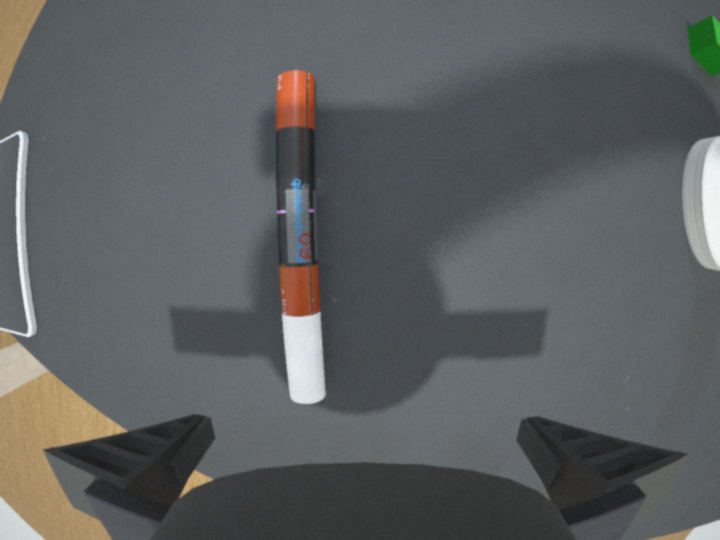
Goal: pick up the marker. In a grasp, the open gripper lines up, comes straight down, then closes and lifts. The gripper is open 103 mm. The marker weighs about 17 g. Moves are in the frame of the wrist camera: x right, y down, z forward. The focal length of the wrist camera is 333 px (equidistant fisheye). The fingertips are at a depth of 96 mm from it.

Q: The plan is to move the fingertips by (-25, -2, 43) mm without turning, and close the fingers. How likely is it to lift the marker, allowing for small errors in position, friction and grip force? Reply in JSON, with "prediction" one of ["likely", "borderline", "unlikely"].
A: {"prediction": "borderline"}

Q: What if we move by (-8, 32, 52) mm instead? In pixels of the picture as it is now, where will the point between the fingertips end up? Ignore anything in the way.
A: (347, 444)

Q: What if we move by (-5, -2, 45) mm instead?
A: (352, 386)
